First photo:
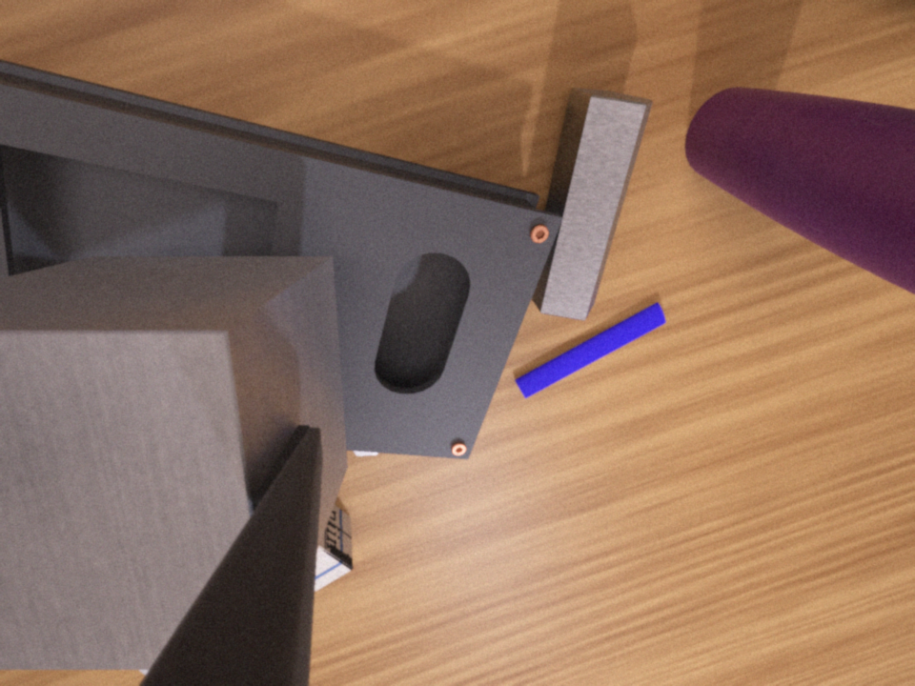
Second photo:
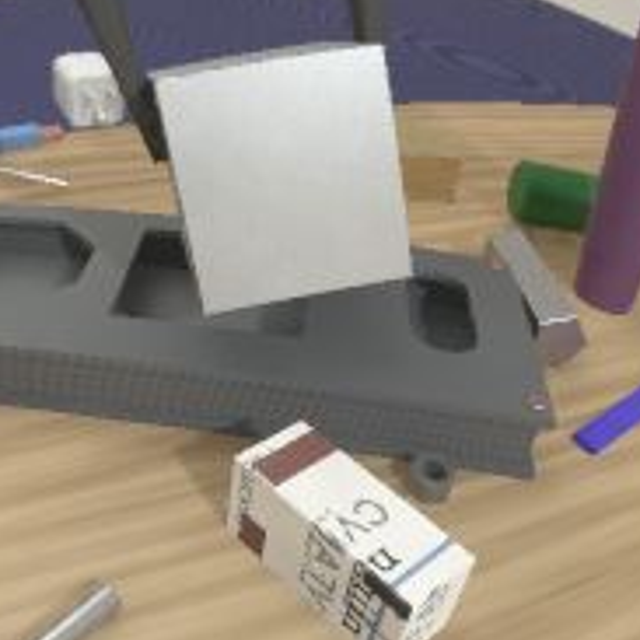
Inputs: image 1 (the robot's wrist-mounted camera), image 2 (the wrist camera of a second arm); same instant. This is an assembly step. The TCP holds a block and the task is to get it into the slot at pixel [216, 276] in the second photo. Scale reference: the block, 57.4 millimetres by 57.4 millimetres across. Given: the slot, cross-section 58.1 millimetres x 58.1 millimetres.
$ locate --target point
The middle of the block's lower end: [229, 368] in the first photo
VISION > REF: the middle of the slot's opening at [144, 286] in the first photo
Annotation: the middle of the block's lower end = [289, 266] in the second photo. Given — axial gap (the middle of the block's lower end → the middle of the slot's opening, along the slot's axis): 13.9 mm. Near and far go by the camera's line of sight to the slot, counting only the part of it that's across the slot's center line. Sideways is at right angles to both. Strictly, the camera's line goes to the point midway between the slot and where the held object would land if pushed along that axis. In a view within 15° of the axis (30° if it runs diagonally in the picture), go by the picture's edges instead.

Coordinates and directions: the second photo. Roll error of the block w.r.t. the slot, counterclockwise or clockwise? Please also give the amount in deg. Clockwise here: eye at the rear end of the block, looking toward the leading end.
counterclockwise, 15°

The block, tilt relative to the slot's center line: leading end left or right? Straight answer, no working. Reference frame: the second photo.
right
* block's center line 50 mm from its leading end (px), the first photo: [109, 472]

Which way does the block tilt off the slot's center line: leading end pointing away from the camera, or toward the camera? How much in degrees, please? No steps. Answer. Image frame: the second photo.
toward, 12°
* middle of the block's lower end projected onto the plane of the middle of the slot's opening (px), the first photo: [236, 339]
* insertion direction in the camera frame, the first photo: [-0.20, -0.53, 0.83]

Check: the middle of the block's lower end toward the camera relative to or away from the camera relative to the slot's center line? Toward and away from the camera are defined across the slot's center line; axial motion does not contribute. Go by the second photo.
toward

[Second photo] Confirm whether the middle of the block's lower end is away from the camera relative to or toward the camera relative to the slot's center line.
toward
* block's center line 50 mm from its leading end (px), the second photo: [260, 101]
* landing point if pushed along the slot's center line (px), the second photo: [285, 305]
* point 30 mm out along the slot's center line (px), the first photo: [104, 350]
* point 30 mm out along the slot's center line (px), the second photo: [221, 192]

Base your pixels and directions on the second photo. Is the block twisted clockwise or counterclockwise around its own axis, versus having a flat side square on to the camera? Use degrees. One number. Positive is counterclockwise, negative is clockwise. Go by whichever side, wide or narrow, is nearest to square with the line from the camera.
9
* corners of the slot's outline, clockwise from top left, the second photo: [146, 228], [309, 246], [302, 338], [107, 315]

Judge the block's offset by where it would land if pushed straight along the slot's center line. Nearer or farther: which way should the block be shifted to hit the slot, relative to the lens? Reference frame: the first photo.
Nearer

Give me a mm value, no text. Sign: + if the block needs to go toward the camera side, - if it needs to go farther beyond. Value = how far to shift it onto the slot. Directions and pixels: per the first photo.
6
